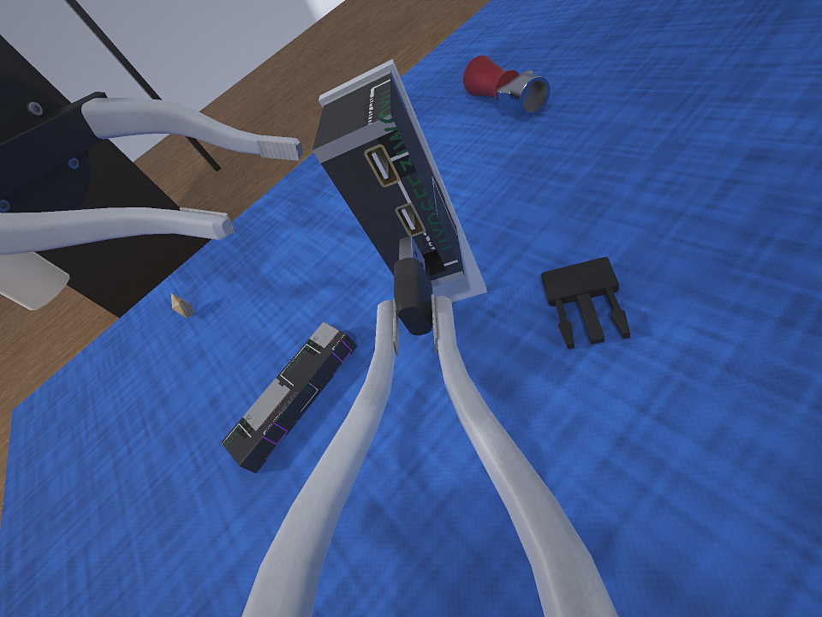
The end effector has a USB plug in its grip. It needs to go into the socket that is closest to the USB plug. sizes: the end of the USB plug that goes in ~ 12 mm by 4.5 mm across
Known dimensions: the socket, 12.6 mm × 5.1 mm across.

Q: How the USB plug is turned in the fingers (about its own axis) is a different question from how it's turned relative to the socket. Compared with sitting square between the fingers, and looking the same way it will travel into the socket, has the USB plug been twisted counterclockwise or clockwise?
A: counterclockwise
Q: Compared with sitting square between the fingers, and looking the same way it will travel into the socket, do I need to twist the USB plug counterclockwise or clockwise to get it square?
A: clockwise
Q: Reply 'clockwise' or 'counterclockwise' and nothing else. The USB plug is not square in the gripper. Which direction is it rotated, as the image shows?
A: counterclockwise
